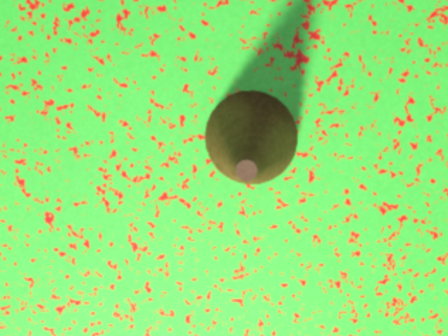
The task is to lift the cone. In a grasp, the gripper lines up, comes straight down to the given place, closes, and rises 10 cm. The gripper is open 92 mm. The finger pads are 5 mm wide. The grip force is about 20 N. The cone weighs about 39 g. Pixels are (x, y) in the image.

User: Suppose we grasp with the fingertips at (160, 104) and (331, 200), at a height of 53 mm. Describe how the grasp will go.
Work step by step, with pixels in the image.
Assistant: Way in: clear.
The fingers overlap it by 22 mm from their tips.
Width at the pads: 21 mm
Once gripped, the pads press on it about 15° from head-on.
Weight: about 39 g
Center of mass: (250, 146), 2 mm horizontally from the middle of where it's gripped
The pads can hold that.
Answer: It's held firmly, and lifts cleanly.
